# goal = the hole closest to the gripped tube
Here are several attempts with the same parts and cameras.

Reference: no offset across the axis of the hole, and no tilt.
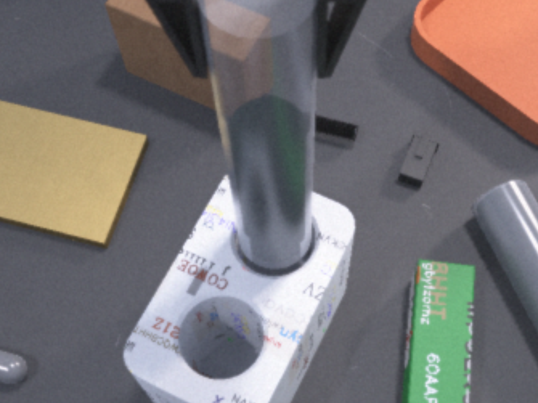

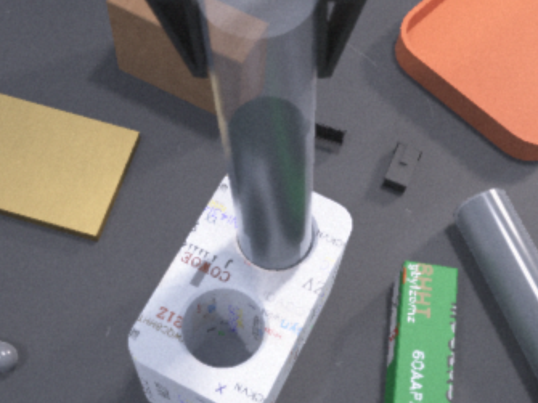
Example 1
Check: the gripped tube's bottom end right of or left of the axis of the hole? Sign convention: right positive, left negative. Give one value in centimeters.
-0.01
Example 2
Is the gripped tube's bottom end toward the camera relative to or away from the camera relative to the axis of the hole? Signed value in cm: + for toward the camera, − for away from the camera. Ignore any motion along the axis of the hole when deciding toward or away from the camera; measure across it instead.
0.55
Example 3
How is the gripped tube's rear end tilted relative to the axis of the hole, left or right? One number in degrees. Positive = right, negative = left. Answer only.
-5
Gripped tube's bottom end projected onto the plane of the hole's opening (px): [273, 246]

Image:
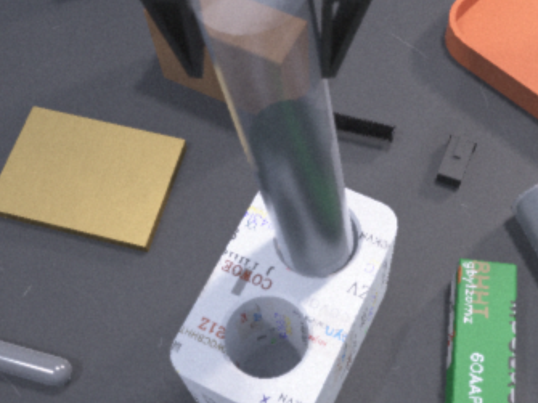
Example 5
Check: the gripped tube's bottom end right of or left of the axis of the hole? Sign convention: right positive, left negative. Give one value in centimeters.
-0.04
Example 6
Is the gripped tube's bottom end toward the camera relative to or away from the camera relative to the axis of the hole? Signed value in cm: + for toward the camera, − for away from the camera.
0.37
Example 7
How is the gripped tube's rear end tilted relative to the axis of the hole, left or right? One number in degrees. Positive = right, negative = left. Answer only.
-5
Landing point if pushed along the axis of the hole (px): [317, 246]

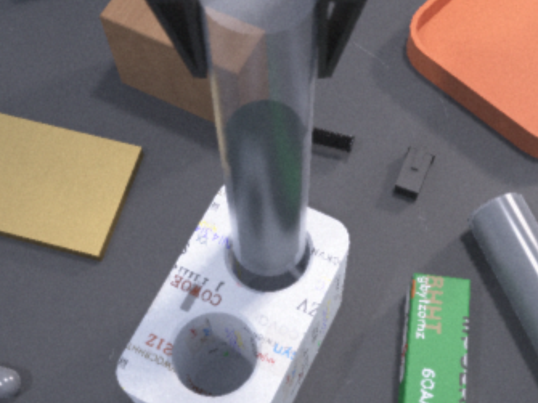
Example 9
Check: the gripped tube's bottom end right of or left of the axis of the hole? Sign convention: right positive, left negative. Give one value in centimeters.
0.03
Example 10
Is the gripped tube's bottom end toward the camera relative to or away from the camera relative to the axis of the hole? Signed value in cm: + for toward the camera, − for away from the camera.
-0.25
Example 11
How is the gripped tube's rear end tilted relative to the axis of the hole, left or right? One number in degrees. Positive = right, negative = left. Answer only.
1
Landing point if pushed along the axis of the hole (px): [269, 245]

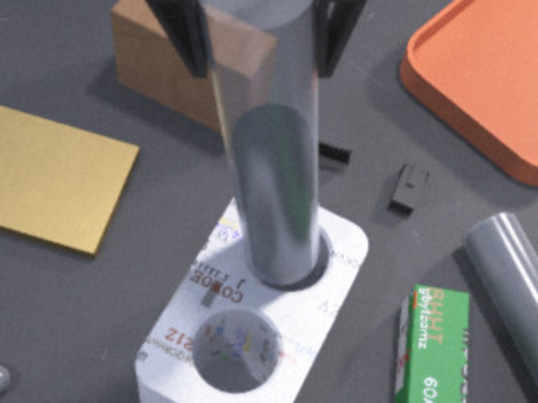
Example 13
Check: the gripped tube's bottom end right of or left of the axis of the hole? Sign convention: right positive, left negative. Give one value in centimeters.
-0.25
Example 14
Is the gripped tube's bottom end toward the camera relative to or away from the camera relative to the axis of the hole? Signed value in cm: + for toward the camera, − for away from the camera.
0.15
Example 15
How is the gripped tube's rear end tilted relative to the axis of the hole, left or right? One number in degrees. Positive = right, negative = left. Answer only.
-9
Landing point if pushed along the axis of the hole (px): [281, 254]

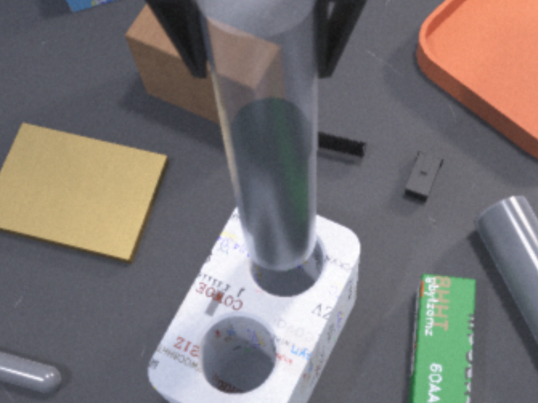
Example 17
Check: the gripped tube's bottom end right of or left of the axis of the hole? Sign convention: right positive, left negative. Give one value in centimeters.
-0.09
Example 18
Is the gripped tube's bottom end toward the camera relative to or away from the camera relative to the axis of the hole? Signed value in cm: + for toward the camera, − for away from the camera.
0.08
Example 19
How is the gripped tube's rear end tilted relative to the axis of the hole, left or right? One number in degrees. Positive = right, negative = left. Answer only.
2
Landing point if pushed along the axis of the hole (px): [283, 261]

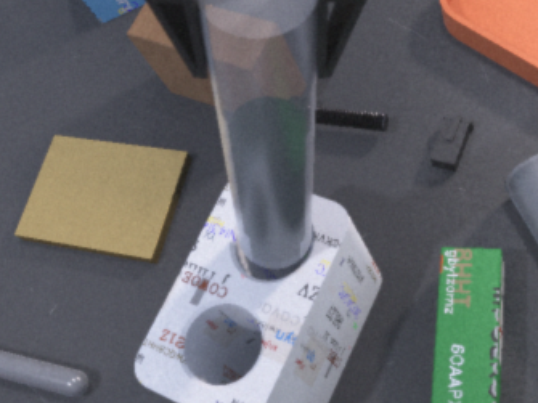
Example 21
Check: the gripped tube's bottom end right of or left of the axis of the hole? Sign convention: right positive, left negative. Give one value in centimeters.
0.25
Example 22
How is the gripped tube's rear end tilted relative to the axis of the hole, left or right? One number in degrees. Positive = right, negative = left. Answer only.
15
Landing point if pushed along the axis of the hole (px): [278, 240]

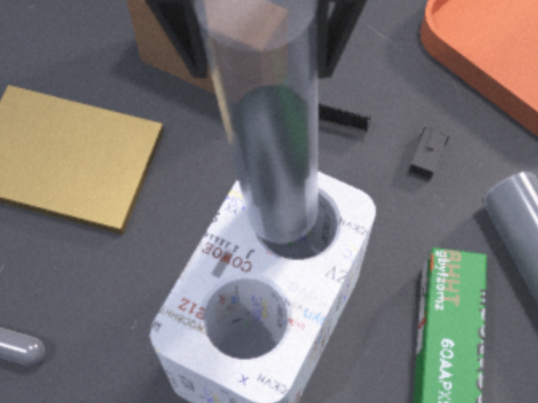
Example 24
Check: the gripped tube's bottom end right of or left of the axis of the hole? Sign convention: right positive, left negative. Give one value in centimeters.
-0.55
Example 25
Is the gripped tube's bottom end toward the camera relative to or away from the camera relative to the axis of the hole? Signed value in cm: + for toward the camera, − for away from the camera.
-0.22
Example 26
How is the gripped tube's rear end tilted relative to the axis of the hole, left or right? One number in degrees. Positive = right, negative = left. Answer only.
-3
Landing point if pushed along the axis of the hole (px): [282, 214]
